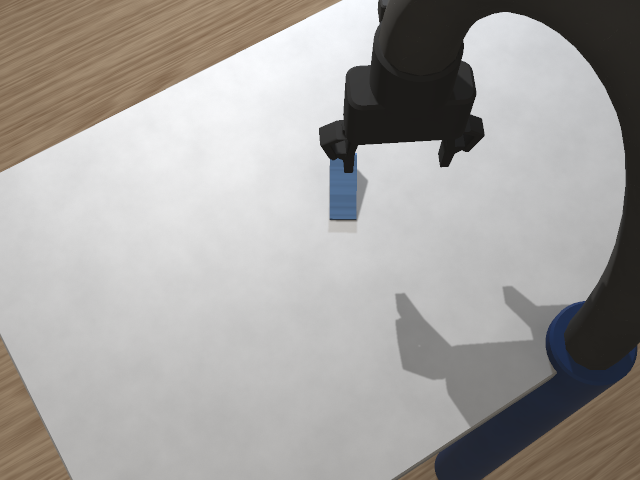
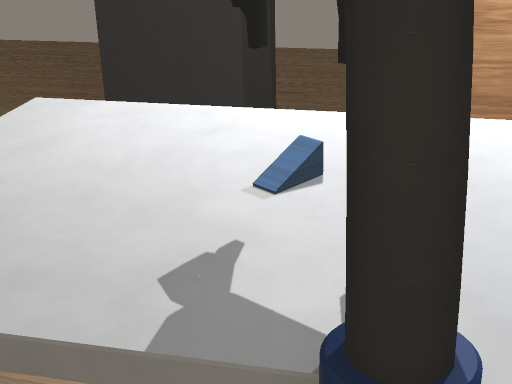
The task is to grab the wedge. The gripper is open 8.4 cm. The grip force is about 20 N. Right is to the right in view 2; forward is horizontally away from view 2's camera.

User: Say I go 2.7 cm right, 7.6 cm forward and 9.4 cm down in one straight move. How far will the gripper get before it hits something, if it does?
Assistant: All the way
